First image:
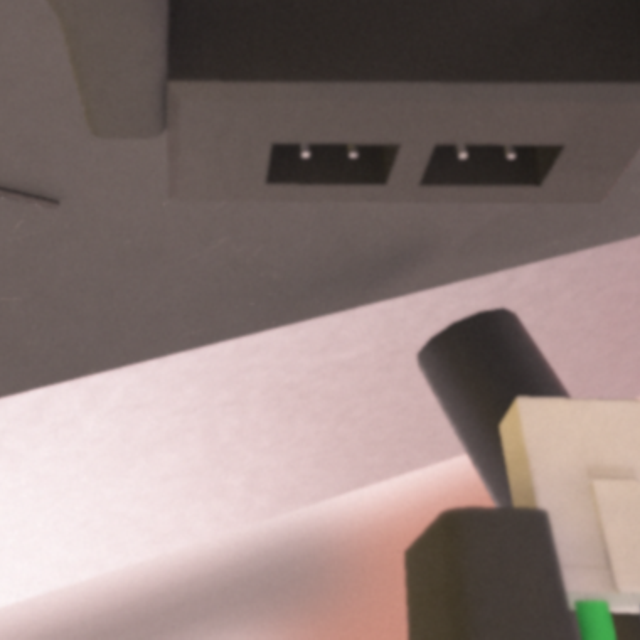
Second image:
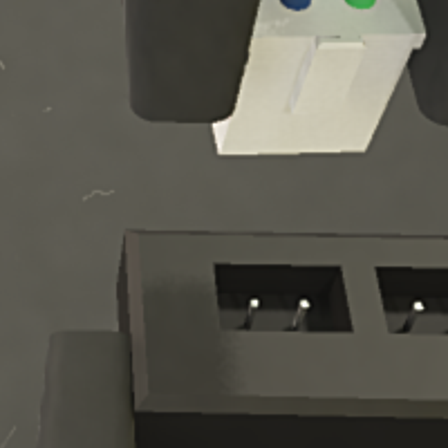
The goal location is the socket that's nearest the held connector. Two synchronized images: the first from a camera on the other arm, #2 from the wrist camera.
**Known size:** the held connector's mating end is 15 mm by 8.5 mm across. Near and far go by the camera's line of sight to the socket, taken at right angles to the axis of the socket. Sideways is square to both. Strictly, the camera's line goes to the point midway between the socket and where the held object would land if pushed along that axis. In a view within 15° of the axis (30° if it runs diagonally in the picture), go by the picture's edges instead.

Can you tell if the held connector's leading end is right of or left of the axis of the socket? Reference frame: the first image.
right

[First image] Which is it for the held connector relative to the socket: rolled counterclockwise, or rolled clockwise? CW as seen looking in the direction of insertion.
counterclockwise

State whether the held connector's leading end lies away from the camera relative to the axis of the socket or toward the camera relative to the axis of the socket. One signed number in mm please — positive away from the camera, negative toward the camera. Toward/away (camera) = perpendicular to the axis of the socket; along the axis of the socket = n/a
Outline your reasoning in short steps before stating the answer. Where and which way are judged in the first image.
The first image: leading end at [579, 411], socket at [489, 165]
The second image: leading end at [282, 121], socket at [281, 297]
Let g be the gap along the axis, d the offset away from the first image's camera, and s the offset to the right in the first image
s ≈ 2.6 mm
In the first image it looks 27.8 mm out along the axis: 0.84 g + 0.54 d - 0.01 s = 27.8
In the second image it looks -5.9 mm across the axis (right is positive): -0.74 d - 0.67 s = -5.9
Solving: g = 29.5 mm, d = 5.6 mm
Answer: +5.6

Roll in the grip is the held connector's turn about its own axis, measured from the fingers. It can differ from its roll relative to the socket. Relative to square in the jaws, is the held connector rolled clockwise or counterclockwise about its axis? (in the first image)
counterclockwise

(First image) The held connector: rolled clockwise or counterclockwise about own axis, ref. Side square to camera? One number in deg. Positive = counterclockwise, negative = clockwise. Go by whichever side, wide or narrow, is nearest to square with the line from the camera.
-19

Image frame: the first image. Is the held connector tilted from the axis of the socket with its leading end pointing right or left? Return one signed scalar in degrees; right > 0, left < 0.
+2

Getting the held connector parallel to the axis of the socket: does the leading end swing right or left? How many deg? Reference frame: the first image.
left, 2 degrees

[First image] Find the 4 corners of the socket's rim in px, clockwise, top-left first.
[435, 144], [566, 144], [540, 186], [418, 185]

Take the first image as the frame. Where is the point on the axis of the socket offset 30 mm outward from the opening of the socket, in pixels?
[550, 403]

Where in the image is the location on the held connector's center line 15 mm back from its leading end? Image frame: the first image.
[614, 563]

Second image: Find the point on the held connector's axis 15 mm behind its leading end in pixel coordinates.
[317, 24]

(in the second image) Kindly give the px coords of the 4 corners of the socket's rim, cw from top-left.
[213, 263], [341, 265], [353, 333], [220, 330]

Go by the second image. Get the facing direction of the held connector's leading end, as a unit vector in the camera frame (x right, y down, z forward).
[-0.02, 0.64, 0.77]

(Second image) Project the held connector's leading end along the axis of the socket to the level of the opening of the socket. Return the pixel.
[239, 267]

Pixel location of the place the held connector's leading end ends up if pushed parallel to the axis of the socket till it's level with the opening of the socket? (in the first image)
[517, 184]
